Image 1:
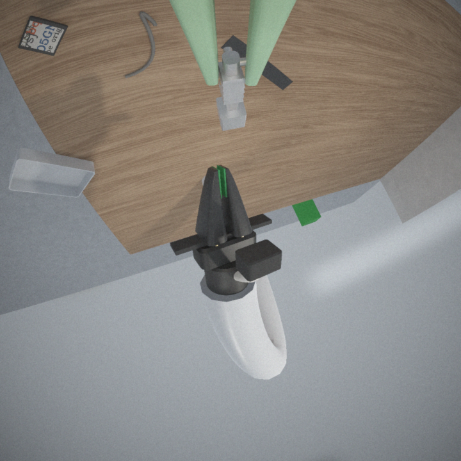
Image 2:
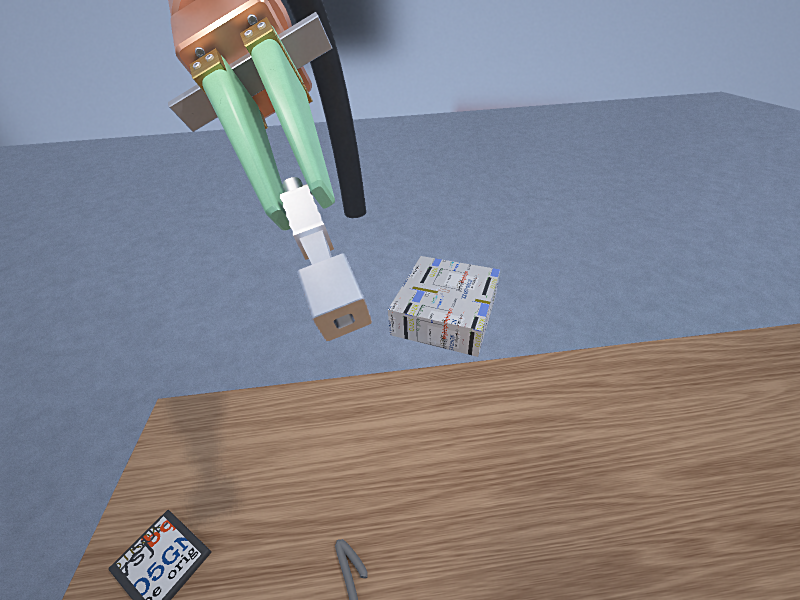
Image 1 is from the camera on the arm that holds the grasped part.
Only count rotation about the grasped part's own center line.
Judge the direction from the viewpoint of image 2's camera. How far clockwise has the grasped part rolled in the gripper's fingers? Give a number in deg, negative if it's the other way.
13
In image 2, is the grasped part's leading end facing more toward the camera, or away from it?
Toward
